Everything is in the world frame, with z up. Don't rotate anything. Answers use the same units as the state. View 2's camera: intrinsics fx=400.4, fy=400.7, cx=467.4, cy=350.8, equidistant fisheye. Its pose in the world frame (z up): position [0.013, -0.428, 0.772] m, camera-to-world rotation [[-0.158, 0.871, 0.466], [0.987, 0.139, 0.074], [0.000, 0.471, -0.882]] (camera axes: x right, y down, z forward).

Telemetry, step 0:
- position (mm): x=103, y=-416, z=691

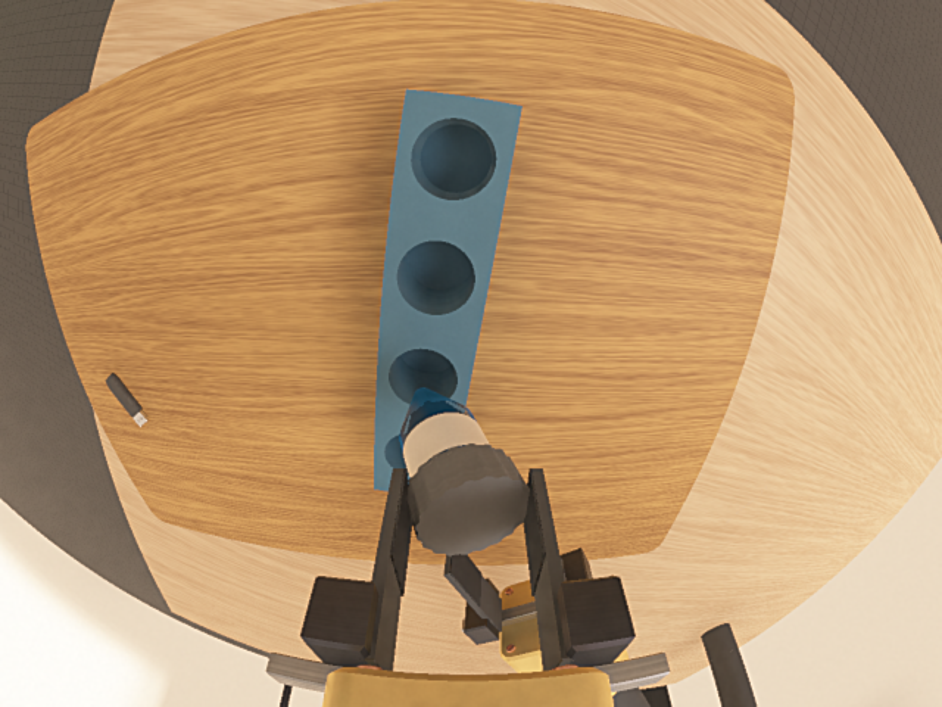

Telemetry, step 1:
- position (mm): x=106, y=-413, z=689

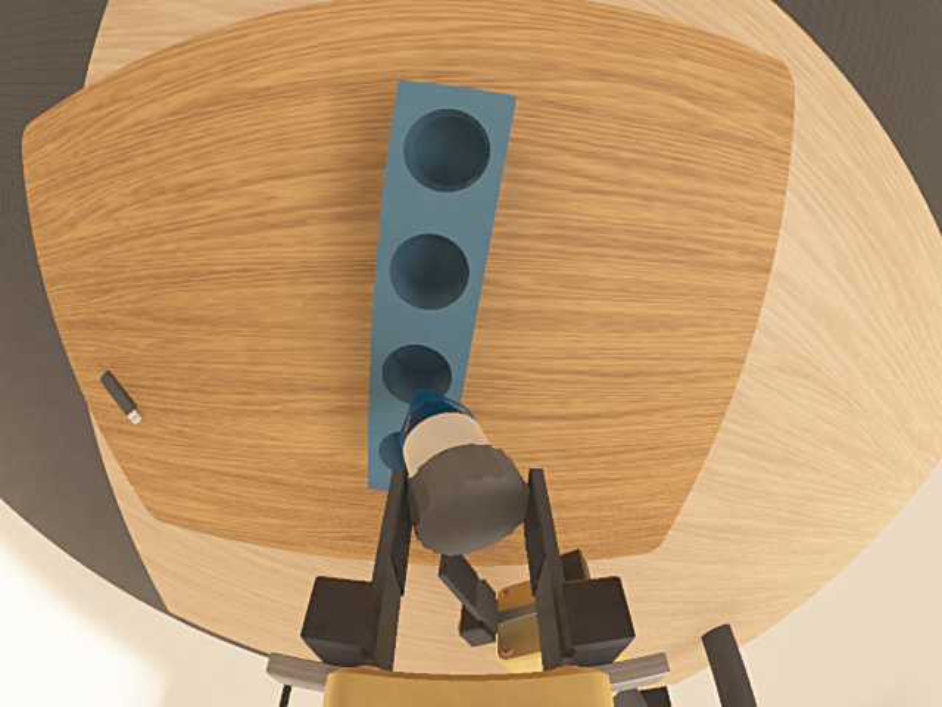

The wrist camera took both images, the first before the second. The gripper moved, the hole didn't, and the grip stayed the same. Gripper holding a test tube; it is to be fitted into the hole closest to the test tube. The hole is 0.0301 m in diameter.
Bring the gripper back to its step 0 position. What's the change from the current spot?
x=-3, y=-3, z=2

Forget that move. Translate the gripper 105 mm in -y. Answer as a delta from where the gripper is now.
x=0, y=-105, z=0
